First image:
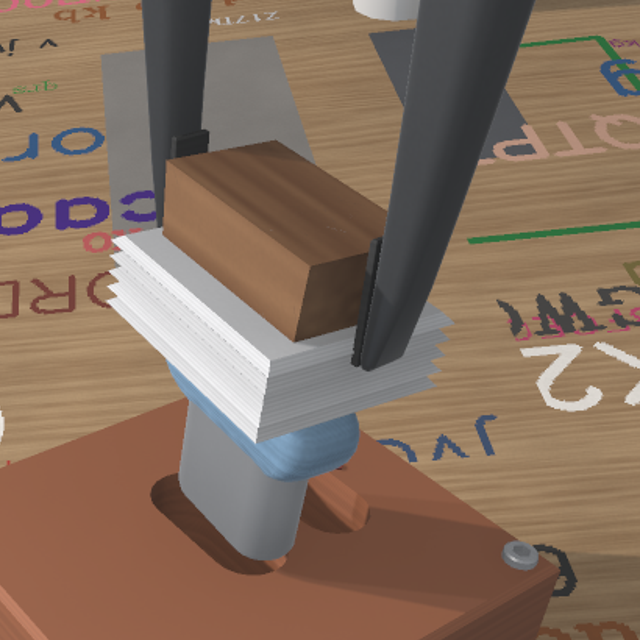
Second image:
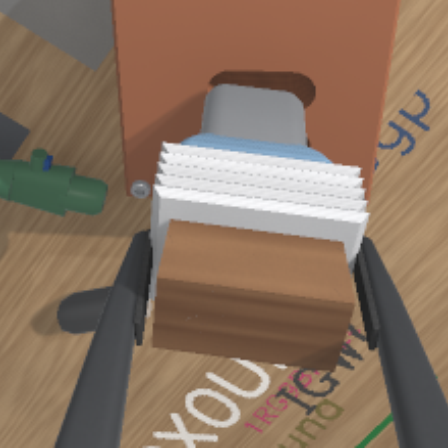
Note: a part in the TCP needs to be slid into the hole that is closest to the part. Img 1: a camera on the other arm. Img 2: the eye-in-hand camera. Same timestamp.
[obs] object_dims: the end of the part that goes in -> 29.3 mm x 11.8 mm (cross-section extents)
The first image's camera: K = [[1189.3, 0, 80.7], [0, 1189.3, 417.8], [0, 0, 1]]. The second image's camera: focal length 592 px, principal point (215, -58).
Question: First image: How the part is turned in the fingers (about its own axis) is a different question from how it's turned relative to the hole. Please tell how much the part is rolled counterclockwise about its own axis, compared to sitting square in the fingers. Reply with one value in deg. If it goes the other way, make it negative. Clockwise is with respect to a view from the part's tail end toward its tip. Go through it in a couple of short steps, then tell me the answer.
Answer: Across its tip, its midline runs from (209, 521) to (257, 504)
Square in the fingers, that would run from (211, 522) to (256, 503)
So it's rolled about 5° clockwise
Answer: -5

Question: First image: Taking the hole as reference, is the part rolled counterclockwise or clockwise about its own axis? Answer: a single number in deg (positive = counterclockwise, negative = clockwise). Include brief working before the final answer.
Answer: Across its tip, its midline runs from (209, 521) to (257, 504)
Matched to the hole, that would run from (211, 522) to (256, 503)
So it's rolled about 5° clockwise
Answer: -5
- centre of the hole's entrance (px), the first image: (217, 521)
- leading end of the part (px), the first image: (233, 512)
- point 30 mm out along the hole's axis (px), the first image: (234, 391)
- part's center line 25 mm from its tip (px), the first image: (253, 406)
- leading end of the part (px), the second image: (254, 102)
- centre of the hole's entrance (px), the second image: (261, 91)
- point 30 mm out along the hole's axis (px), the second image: (264, 168)
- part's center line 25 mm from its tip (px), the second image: (252, 167)
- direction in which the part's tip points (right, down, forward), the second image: [0.07, -0.43, 0.90]
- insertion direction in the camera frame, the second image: [0.04, -0.42, 0.91]
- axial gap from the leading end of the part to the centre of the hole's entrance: 2.8 mm
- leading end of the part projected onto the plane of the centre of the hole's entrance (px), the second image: (254, 96)
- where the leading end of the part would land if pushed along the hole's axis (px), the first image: (232, 523)
